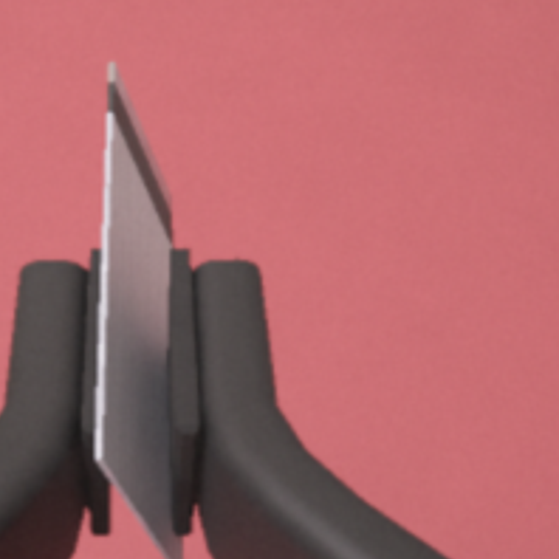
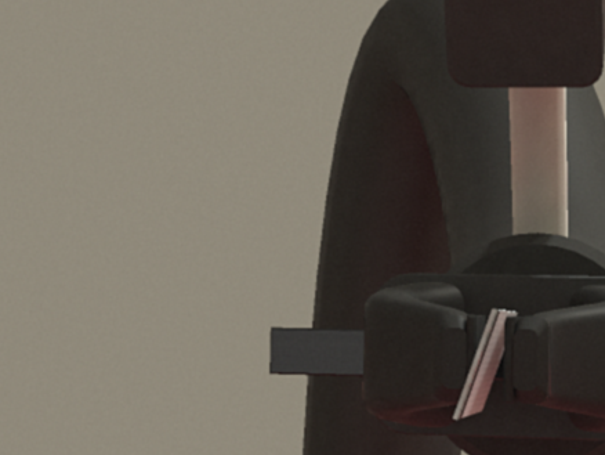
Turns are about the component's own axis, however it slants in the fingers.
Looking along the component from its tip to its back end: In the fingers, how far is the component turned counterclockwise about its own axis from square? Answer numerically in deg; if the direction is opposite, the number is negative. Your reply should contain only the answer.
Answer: -19
